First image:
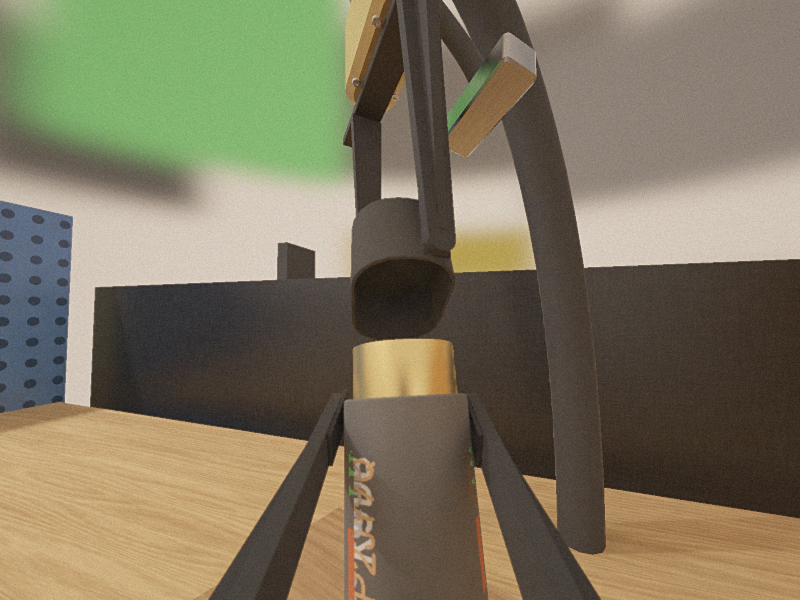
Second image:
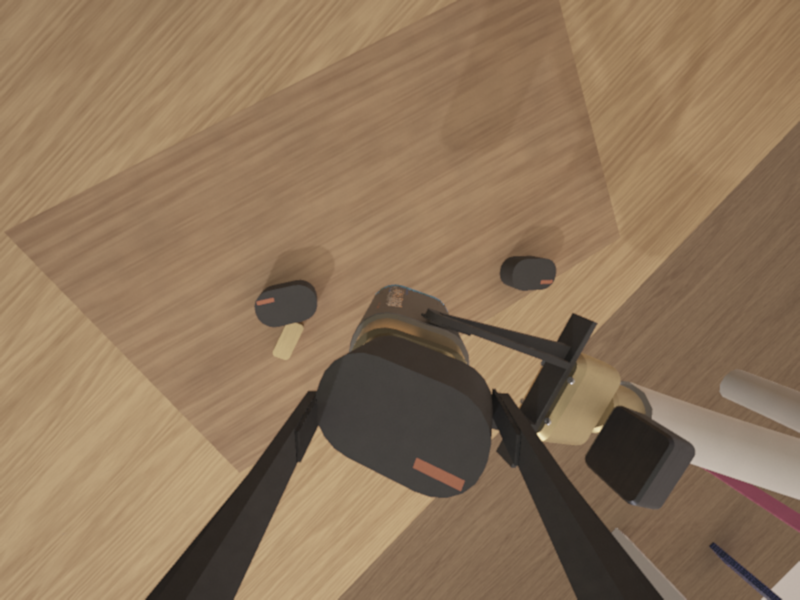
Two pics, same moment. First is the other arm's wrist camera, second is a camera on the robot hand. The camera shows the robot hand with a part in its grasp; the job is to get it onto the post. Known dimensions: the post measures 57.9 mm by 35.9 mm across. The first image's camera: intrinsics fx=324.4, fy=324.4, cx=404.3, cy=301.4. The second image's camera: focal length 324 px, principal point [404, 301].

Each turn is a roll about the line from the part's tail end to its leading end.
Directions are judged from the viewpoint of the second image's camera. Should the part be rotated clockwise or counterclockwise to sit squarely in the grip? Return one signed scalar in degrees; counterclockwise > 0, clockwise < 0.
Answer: 17

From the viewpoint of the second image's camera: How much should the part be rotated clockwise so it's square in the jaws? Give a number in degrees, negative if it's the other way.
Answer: -17
